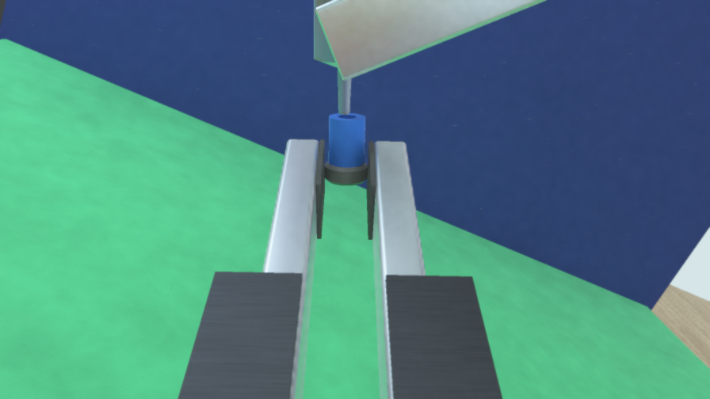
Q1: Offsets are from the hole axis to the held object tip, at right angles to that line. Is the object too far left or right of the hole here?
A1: left

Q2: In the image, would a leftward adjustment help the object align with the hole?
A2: No
